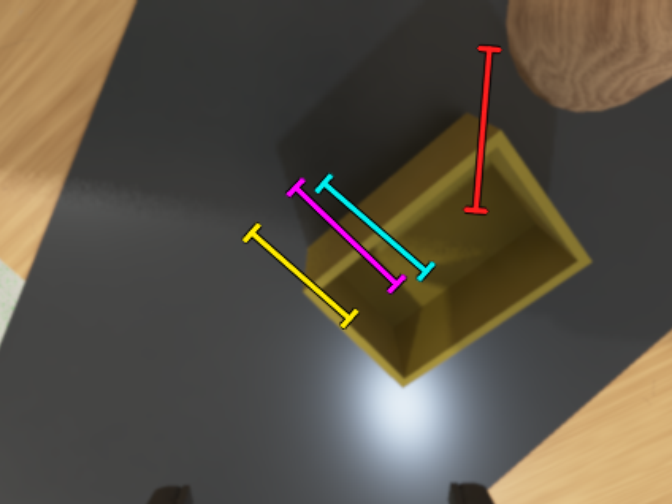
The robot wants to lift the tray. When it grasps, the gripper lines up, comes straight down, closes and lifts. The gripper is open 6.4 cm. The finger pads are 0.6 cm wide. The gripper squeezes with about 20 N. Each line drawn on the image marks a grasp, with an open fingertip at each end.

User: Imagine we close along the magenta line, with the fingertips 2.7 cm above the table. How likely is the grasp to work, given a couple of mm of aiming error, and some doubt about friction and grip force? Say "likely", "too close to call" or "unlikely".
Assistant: likely
